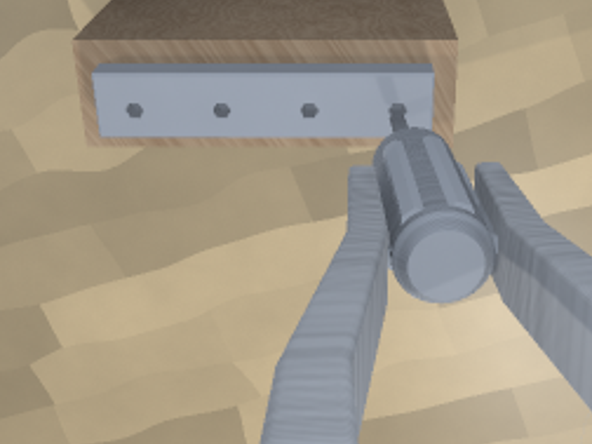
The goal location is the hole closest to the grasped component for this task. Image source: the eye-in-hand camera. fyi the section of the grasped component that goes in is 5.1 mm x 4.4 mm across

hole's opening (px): (397, 111)
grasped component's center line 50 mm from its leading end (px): (422, 194)
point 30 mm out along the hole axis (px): (404, 160)
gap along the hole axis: 3.0 mm
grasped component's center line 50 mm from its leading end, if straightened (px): (409, 212)
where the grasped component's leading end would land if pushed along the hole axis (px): (396, 113)
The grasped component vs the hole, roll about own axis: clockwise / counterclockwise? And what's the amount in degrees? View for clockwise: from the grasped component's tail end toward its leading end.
Hard to tell from this view: probably between 24° clockwise and 15° counterclockwise. I'd look again from closer, or from another side.
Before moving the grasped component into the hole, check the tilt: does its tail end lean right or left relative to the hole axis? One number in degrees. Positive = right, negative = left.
4
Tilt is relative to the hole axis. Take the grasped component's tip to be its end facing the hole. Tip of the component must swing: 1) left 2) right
2
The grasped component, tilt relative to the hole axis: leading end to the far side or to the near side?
far side
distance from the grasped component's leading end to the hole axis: 0.9 mm
